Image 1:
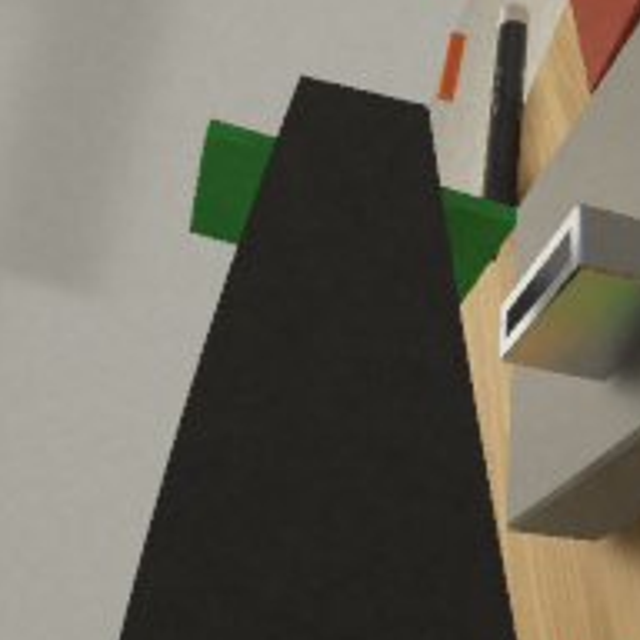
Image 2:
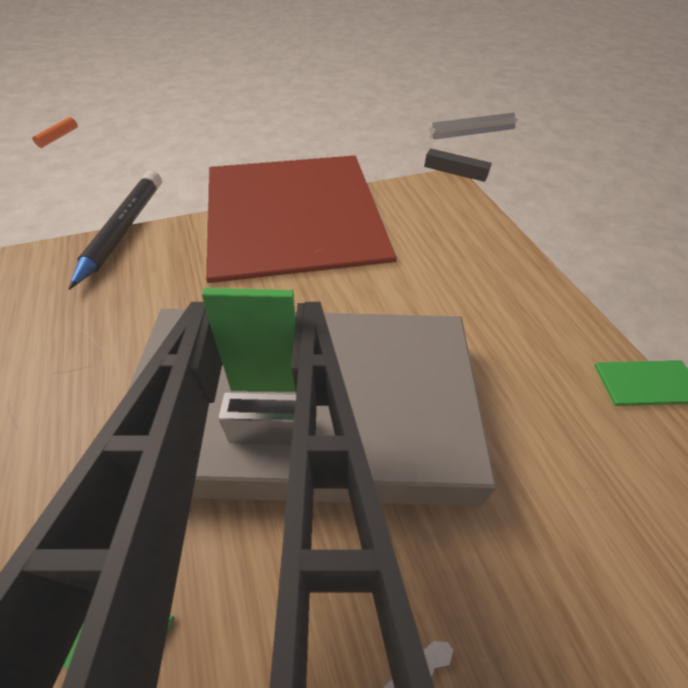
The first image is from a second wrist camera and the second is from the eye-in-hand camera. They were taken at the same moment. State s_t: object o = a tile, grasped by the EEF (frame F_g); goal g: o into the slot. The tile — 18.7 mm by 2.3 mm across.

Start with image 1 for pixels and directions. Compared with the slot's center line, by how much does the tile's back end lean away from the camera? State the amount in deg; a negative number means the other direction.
0
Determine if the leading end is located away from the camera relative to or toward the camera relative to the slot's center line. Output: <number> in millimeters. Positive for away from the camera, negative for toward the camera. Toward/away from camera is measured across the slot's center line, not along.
0.1
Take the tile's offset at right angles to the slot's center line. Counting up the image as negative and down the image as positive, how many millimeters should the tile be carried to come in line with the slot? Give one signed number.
+1.9 mm
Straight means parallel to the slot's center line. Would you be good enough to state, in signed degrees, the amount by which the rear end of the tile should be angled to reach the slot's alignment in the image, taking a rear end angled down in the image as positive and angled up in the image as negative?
+2°
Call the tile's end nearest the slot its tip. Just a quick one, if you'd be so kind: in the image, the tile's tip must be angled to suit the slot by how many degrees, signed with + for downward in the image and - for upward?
-2°
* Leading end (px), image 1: (487, 260)
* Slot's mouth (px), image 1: (536, 287)
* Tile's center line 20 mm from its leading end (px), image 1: (326, 215)
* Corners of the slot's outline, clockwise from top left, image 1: (571, 226), (571, 258), (505, 340), (506, 311)
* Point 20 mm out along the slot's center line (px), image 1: (376, 250)
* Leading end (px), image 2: (266, 388)
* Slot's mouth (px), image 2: (265, 406)
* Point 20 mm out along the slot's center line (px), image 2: (254, 364)
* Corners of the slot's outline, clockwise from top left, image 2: (229, 398), (303, 400), (301, 414), (226, 412)
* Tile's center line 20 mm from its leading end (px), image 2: (257, 340)
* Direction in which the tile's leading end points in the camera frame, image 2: [-0.03, 0.65, 0.76]
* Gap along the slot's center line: 6.7 mm
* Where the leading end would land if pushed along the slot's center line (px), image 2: (269, 401)
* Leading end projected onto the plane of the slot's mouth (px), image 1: (539, 272)
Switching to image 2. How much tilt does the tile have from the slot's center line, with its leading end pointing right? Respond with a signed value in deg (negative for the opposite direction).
-1
